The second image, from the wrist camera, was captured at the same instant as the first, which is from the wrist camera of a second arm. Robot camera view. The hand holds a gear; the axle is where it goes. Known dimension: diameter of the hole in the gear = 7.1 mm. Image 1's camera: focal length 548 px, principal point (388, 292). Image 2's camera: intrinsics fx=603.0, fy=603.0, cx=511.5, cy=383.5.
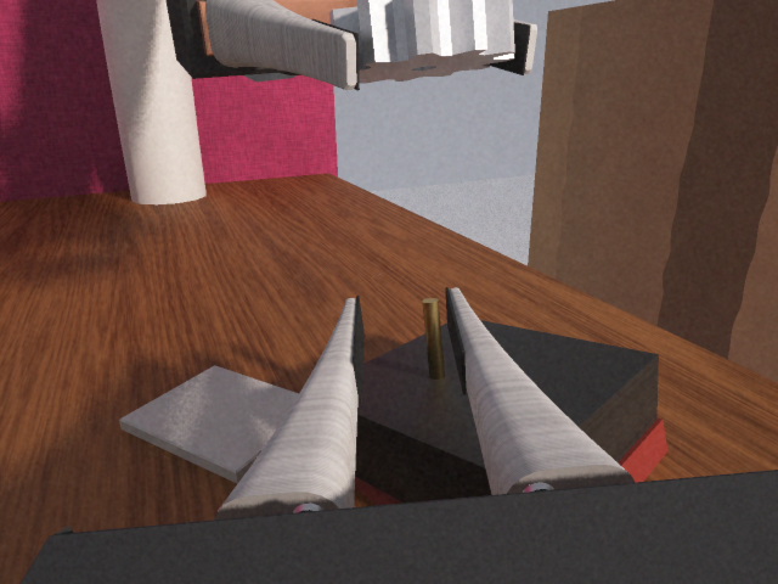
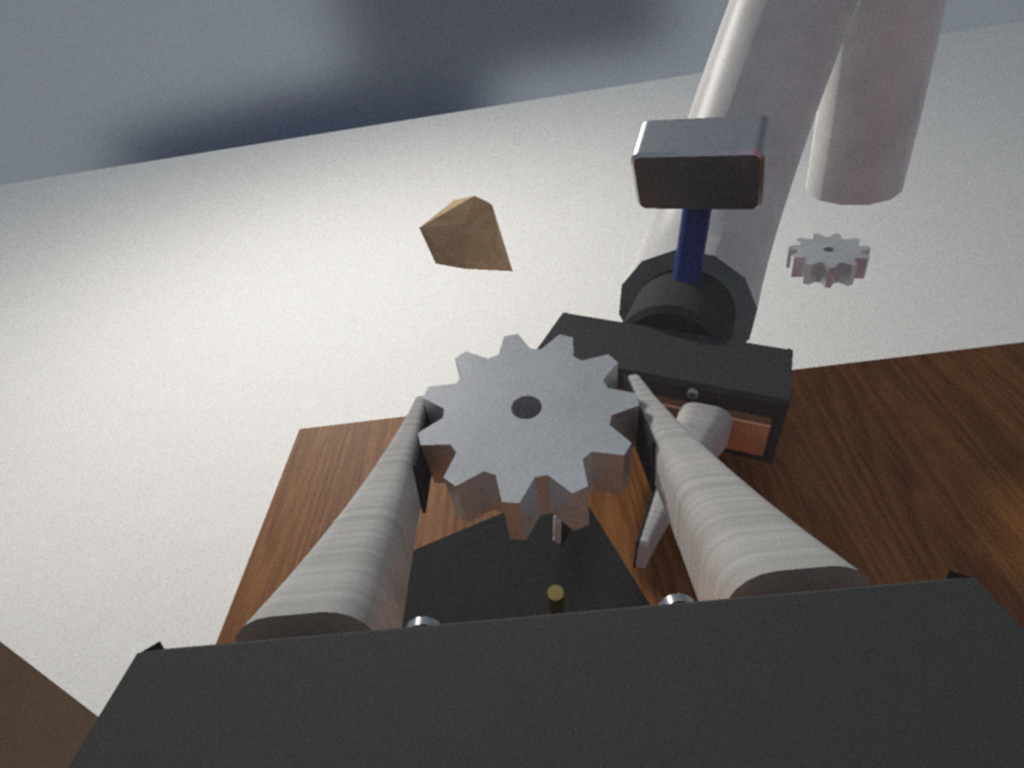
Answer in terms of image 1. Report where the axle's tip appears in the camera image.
(430, 300)

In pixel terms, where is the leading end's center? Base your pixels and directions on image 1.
(424, 68)

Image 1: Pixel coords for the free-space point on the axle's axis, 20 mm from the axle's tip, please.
(424, 239)

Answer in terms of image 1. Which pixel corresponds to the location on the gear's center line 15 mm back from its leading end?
(419, 9)

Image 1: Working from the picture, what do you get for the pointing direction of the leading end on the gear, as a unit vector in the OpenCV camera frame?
[0.11, 0.96, 0.25]

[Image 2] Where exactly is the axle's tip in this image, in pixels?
(555, 592)

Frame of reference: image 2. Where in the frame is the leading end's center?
(532, 447)

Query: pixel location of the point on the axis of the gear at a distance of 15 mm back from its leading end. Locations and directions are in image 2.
(526, 407)

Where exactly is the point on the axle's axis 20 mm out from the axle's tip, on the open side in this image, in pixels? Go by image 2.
(552, 562)

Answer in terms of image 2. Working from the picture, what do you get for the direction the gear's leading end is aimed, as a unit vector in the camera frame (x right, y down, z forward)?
[0.11, 0.68, 0.73]

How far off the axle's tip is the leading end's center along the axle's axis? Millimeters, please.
69 mm

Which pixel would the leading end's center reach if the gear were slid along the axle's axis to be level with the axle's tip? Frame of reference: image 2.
(546, 578)

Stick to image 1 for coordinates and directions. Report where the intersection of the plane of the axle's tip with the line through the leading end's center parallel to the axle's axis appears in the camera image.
(444, 302)

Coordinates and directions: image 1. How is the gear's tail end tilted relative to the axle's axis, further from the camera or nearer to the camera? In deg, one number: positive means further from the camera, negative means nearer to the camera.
+2

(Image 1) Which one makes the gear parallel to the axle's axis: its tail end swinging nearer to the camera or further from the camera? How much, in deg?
nearer, 2°

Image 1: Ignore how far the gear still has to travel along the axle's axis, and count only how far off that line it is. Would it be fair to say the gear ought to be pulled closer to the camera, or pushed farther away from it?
pushed

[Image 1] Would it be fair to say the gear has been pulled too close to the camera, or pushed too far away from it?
pulled

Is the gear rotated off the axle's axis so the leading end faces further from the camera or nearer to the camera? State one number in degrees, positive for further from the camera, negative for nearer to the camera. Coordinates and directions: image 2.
+1
